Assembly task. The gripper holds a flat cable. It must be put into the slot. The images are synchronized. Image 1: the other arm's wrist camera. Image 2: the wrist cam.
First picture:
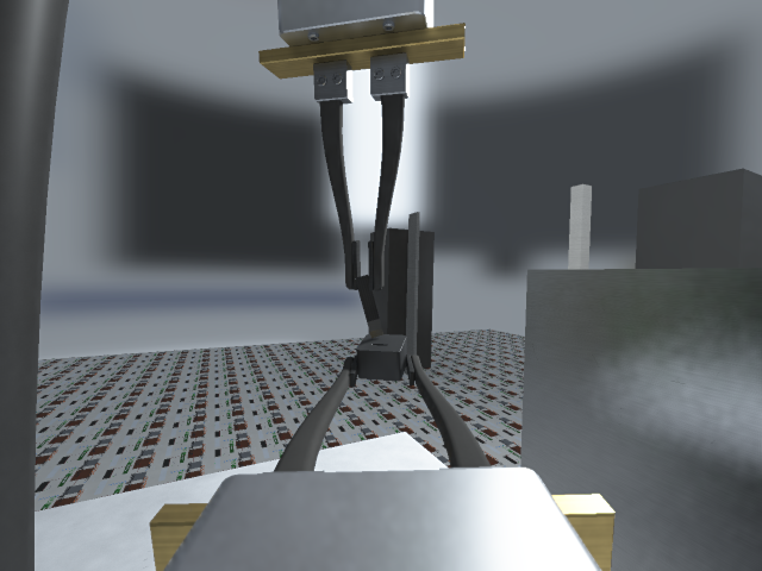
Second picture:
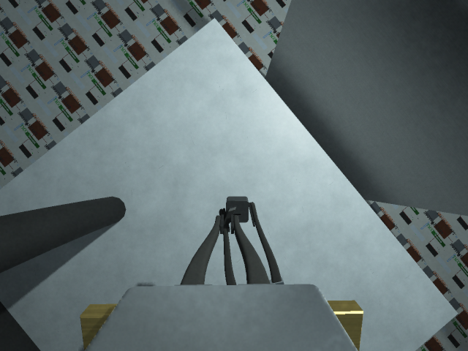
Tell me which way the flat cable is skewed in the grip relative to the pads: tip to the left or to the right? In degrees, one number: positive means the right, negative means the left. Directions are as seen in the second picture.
11
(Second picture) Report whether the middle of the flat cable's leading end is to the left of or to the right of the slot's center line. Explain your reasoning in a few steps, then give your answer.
Tip at (233, 206), slot at (236, 214)
Gap along the axis ≈ 0.9 mm
Pushed straight in, it lands at (233, 206)
Its miss has a component of 3.5 px to the left
Scale that way ≈ 0.96 px/mm
Offset = 3.5 / 0.96 = 3.6 mm
=> Left
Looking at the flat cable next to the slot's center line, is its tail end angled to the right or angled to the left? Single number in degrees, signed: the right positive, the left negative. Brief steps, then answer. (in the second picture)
Tip at (233, 206)
30 mm back along its center line: (227, 220)
If it were straight, that would be at (233, 217)
The difference has a component of 5.5 px to the left
At about 1.11 px/mm, that's 5.5 / 1.11 = 5.0 mm
Its tail end leans asin(5.0 / 30) = 10° that way, so its tip points to the right
=> -10
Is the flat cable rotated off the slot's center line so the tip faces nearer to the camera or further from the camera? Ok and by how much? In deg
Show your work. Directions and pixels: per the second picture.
Tip at (233, 206)
30 mm back along its center line: (227, 220)
If it were straight, that would be at (233, 217)
The difference has a component of 3.9 px further from the camera
At about 1.05 px/mm, that's 3.9 / 1.05 = 3.7 mm
Its tail end leans asin(3.7 / 30) = 7° that way, so its tip points nearer to the camera
=> Nearer, 7°
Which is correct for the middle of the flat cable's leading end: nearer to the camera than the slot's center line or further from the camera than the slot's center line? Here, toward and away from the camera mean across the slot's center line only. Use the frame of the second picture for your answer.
Nearer
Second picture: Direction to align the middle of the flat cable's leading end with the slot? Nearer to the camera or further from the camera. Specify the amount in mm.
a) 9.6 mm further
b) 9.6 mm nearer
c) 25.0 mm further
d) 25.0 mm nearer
a
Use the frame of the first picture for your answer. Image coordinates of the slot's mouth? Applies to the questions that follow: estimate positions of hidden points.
(379, 344)
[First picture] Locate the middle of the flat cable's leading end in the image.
(377, 336)
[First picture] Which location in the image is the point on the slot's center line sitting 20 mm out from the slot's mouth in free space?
(378, 308)
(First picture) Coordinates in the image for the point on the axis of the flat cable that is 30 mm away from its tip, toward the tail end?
(364, 286)
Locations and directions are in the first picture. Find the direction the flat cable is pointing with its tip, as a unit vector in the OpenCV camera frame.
[0.24, 0.93, 0.29]
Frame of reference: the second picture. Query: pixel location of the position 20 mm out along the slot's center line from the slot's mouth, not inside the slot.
(236, 222)
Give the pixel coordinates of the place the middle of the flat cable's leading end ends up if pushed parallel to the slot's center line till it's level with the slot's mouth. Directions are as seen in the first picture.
(377, 337)
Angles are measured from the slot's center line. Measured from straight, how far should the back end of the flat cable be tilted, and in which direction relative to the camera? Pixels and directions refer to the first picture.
4°, away from the camera
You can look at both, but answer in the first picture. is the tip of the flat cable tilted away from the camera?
yes
